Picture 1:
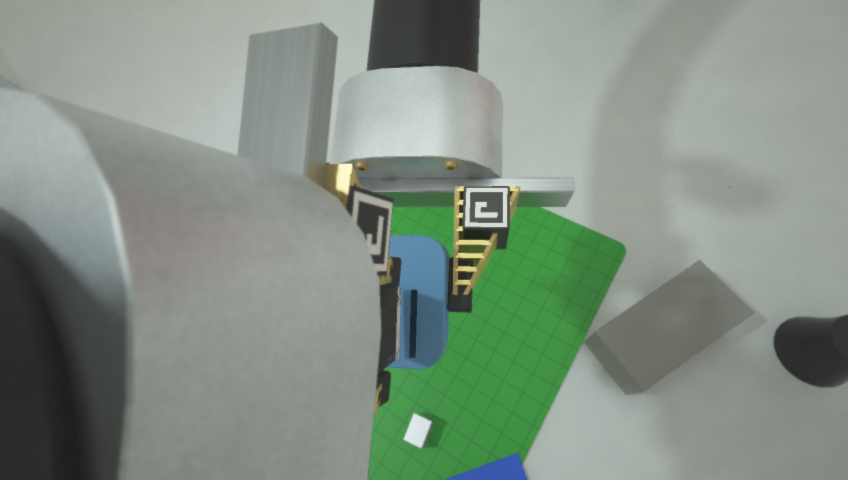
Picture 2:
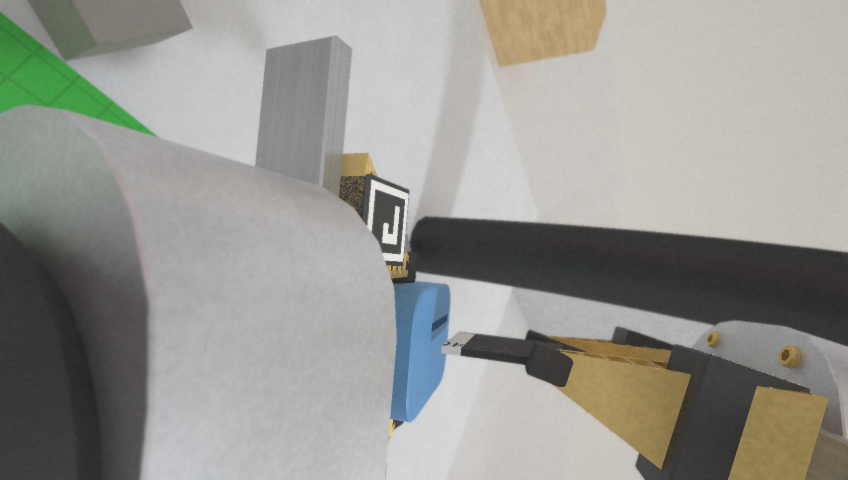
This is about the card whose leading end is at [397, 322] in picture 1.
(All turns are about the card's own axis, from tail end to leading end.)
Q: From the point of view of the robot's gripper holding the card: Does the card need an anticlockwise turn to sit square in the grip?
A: no
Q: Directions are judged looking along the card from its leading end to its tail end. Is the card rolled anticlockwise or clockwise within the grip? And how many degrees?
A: clockwise, 4 degrees
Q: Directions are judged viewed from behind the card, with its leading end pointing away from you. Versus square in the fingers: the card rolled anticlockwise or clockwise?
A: anticlockwise
